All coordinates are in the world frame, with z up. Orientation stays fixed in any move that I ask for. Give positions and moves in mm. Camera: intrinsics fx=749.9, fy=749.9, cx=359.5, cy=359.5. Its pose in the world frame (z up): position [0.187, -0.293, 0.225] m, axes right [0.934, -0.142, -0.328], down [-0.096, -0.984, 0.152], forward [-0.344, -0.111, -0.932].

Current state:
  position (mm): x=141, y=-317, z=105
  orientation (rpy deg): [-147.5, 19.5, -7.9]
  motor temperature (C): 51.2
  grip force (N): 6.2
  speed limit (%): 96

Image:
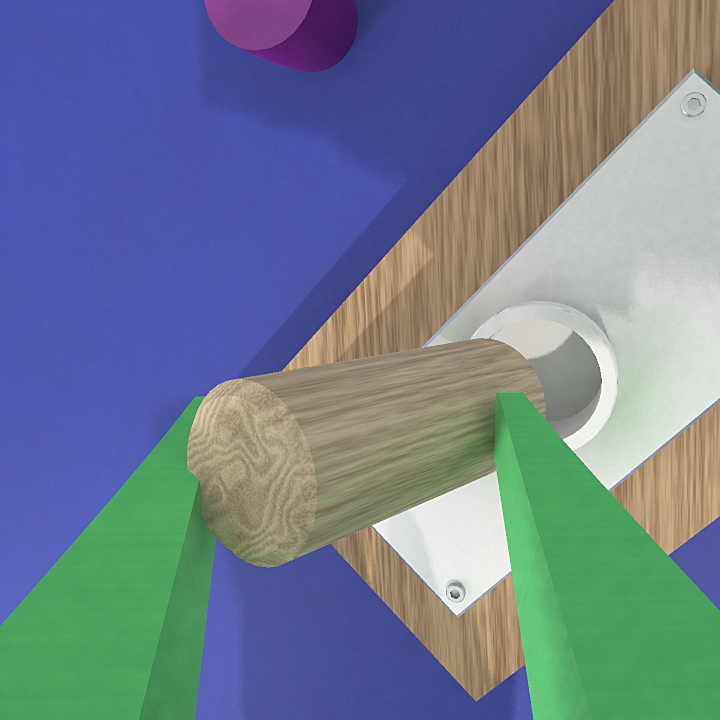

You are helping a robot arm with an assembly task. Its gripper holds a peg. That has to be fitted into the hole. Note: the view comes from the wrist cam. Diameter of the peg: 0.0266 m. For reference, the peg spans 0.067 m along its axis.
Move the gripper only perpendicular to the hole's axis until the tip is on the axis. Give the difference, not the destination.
x=7, y=0, z=0
